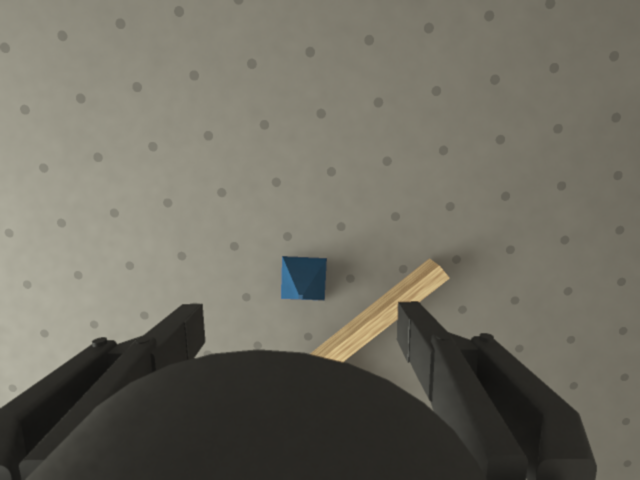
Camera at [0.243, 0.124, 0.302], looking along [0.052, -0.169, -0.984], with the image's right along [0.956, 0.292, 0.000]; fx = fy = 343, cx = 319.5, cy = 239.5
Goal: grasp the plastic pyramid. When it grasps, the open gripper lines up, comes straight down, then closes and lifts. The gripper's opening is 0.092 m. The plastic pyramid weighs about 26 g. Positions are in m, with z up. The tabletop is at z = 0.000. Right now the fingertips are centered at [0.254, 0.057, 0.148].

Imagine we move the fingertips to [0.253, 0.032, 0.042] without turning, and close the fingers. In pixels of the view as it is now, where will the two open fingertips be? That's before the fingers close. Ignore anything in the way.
[240, 295] and [356, 294]

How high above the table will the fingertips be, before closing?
0.042 m

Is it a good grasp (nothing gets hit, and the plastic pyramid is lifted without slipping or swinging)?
Yes

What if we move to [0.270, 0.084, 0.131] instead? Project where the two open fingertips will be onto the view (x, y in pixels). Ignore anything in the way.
[257, 270] and [437, 268]

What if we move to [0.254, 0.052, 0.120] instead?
[218, 310] and [383, 308]
